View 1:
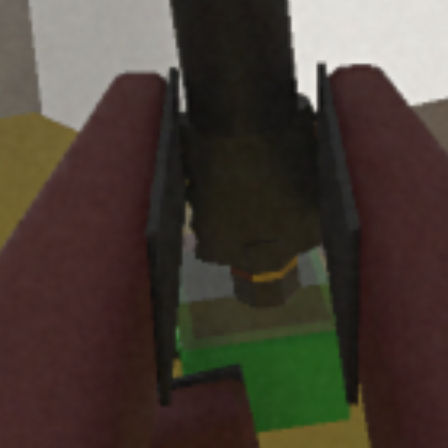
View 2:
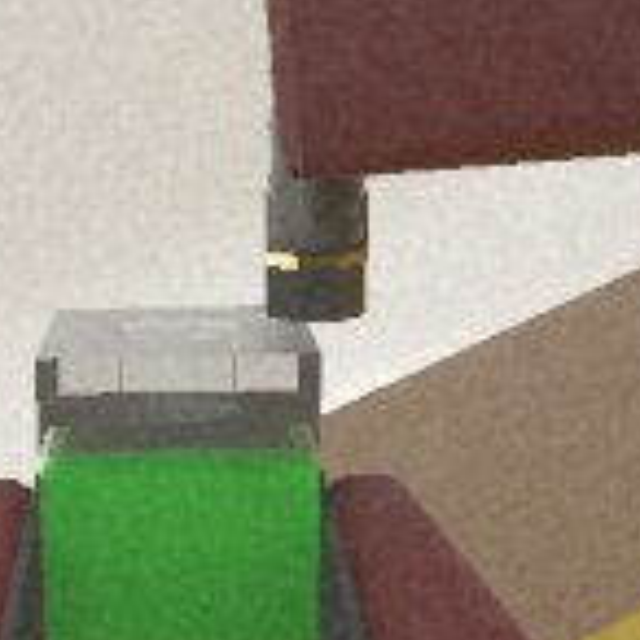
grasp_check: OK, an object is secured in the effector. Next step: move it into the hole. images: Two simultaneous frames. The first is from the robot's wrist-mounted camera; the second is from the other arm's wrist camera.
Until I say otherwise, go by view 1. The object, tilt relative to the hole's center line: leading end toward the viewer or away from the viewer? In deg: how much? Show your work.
If it were straight, the object would be seen about 49° from end-on
It's seen about 49° from end-on
Its tail end leans 49 - 49 = 0°
Answer: 0°
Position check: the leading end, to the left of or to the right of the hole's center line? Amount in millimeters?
1.9 mm right
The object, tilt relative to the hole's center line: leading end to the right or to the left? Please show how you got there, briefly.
Leading end at (266, 286)
30 mm back along its center line: (237, 68)
If it were straight, that would be at (251, 66)
The difference has a component of 13.8 px to the left
At about 9.49 px/mm, that's 13.8 / 9.49 = 1.5 mm
Its tail end leans asin(1.5 / 30) = 3° that way, so its leading end points to the right
Answer: Right
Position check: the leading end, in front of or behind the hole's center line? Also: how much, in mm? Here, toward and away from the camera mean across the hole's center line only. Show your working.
View 1: leading end at (266, 286), hole at (247, 238)
View 2: leading end at (314, 312), hole at (176, 329)
Let g be the gap along the axis, d the offset away from view 1's camera, and s the offset to the right in view 1
s ≈ 1.9 mm
In view 1 it looks -5.8 mm out along the axis: 0.79 g + 0.62 d - 0.01 s = -5.8
In view 2 it looks 10.9 mm across the axis (right is positive): -0.99 d + 0.12 s = 10.9
Solving: g = 1.1 mm, d = -10.8 mm
Answer: 10.8 mm in front
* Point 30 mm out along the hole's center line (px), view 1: (232, 31)
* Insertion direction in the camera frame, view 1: [0.10, 0.87, 0.47]
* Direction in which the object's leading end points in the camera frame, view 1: [0.15, 0.87, 0.47]
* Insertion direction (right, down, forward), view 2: [0.03, 0.96, 0.26]
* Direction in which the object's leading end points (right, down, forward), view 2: [0.04, 0.95, 0.31]
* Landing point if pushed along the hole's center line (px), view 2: (314, 325)
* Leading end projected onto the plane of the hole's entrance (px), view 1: (266, 293)
